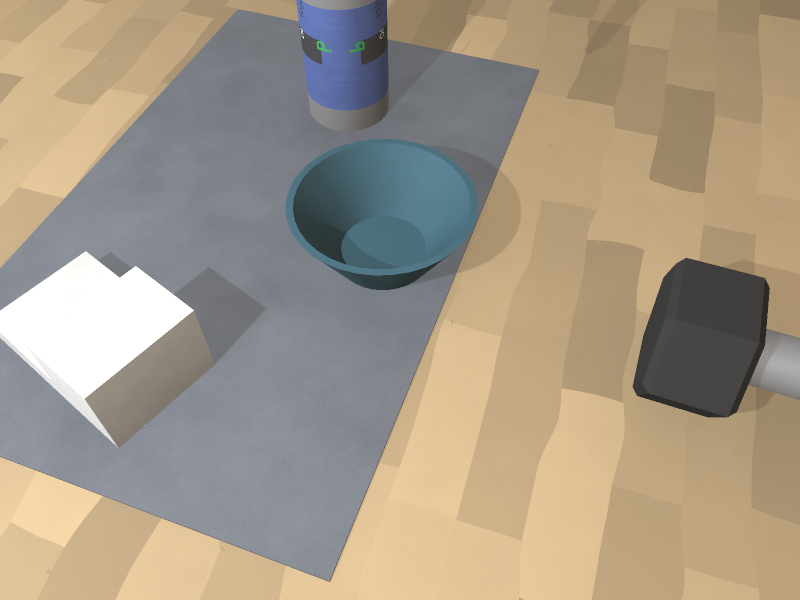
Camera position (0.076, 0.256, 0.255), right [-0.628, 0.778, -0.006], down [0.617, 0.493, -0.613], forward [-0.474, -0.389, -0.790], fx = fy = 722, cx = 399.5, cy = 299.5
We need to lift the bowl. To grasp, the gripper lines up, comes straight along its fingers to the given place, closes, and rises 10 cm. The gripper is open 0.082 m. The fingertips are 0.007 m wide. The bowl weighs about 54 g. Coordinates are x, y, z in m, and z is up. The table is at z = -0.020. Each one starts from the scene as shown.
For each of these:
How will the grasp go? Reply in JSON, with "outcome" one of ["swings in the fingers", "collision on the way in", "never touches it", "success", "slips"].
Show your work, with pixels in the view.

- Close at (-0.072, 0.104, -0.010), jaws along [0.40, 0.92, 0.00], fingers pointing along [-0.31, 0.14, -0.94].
Open fingertips: (316, 234) and (390, 356)
Their height above the table: 0.010 m
Way in: a finger hits the bowl at (286, 206).
Answer: {"outcome": "collision on the way in"}

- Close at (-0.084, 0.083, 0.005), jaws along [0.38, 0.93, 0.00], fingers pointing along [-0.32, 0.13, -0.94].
Open fingertips: (297, 182) and (372, 294)
Their height above the table: 0.025 m
Way in: clear.
The fingers overlap it by 0.012 m from their tips.
They meet a corner or a slope.
That's too steep for friction to hold.
Answer: {"outcome": "slips"}
